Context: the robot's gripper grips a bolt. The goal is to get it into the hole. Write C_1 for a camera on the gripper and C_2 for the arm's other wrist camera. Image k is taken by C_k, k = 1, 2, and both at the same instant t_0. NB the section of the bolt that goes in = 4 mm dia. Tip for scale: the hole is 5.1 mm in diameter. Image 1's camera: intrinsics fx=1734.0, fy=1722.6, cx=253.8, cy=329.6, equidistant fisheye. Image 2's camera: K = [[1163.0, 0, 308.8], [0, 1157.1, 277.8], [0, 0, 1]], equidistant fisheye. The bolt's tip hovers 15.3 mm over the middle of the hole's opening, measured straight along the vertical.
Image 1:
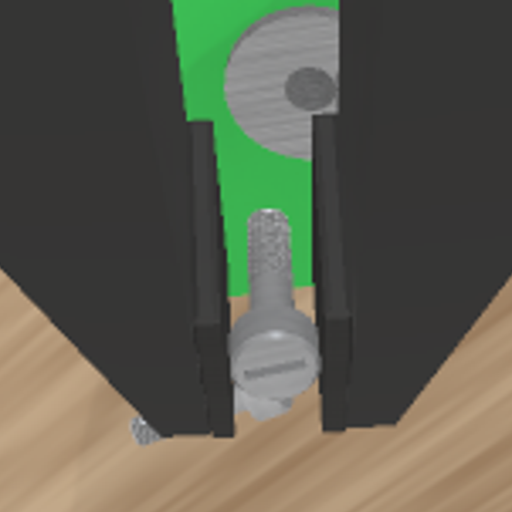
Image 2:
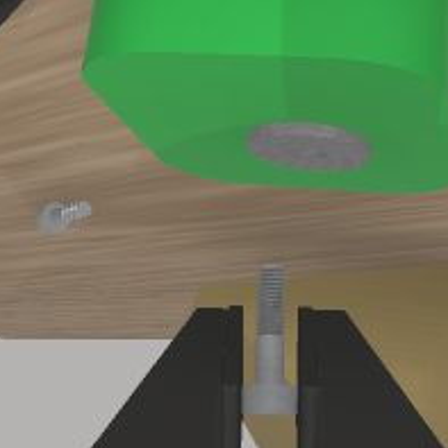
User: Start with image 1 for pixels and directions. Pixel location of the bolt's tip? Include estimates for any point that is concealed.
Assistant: [267, 224]

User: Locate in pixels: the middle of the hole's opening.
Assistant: [310, 89]

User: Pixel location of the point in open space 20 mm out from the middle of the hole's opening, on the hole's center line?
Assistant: [300, 211]

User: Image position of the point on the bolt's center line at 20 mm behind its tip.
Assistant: [275, 367]

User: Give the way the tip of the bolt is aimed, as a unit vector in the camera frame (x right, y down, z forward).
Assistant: [-0.02, -0.64, 0.76]

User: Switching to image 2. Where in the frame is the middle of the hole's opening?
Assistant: [308, 153]

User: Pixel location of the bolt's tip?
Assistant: [271, 267]

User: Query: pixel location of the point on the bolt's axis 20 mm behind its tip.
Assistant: [269, 412]

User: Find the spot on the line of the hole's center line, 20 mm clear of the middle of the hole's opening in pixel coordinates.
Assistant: [292, 298]

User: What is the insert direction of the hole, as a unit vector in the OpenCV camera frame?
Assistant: [0.10, -0.98, 0.17]

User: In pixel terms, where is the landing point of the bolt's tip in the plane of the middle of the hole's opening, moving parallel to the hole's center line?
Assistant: [283, 161]

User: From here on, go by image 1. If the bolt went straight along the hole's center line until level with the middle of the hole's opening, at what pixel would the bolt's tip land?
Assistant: [277, 131]

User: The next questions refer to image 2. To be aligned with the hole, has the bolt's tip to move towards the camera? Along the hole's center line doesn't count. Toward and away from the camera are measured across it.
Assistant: yes

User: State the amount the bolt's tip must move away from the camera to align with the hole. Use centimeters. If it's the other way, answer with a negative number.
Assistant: -0.5

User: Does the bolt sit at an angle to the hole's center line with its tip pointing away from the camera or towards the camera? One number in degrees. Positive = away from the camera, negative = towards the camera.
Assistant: 0

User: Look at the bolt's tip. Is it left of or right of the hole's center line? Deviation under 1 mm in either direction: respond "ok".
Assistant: left

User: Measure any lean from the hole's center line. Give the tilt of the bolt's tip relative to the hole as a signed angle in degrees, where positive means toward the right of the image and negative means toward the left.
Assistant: -5°
